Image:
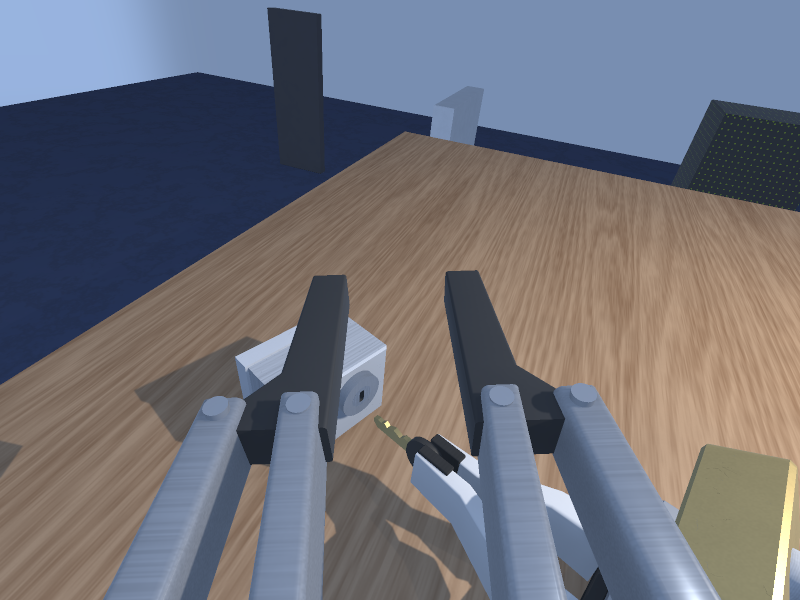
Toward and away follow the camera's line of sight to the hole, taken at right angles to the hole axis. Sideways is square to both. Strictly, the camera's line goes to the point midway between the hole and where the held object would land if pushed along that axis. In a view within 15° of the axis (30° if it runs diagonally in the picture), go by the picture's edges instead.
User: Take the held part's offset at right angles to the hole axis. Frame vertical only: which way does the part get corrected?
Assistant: Toward the top
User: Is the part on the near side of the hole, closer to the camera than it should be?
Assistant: Yes
